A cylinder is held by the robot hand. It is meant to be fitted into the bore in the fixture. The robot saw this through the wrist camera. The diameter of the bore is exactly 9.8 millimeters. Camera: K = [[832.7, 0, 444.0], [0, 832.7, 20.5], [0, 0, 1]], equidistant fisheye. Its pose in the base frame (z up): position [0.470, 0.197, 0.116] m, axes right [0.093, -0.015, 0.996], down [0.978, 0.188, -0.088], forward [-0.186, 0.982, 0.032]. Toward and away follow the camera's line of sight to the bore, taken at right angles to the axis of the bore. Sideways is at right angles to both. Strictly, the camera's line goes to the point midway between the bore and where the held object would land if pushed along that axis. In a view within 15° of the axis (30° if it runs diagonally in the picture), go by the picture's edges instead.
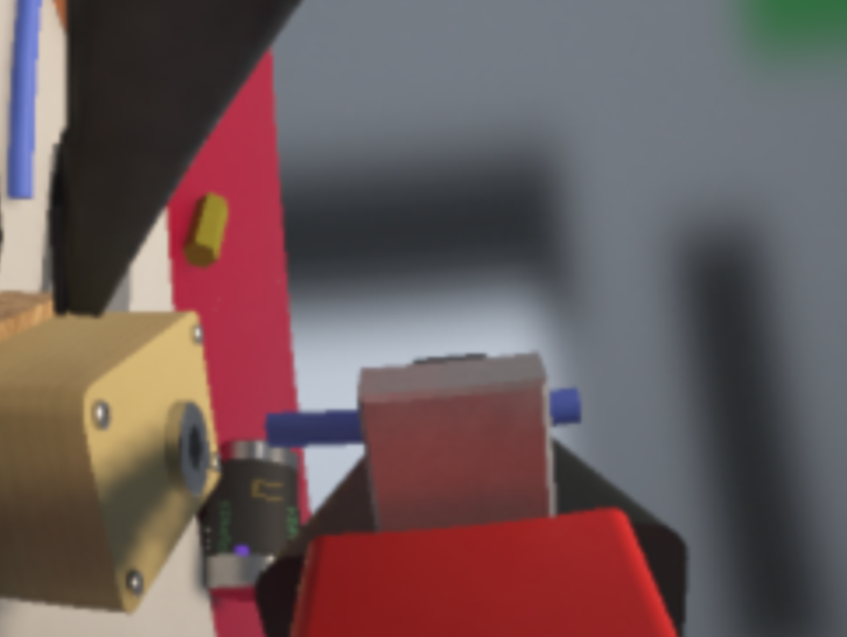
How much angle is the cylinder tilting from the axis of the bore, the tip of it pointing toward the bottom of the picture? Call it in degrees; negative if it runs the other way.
0

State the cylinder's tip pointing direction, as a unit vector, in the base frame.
[0.00, 0.00, -1.00]

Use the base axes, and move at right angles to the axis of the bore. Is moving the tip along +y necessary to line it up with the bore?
Yes

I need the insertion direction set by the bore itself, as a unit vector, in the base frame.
[0.00, 0.00, -1.00]

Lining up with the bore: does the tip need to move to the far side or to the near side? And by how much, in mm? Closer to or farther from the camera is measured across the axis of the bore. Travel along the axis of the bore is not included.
Hard to tell from this view: somewhere between 2.0 mm to the near side and 9.0 mm to the far side. A closer look or another angle would help.

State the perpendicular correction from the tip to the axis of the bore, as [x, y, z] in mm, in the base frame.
[5.4, 5.2, 0.0]

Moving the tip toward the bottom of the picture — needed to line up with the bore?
Yes

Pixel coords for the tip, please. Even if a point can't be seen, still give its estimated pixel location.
(269,430)

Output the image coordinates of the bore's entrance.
(196,447)

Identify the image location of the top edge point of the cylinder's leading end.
(268,412)

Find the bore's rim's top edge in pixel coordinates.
(195,426)

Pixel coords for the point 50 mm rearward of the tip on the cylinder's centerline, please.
(515,412)

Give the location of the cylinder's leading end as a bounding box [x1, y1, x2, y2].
[264, 412, 273, 448]

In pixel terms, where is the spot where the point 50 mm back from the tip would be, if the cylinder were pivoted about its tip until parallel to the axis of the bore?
(515,412)

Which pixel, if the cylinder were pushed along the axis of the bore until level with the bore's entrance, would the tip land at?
(186,431)
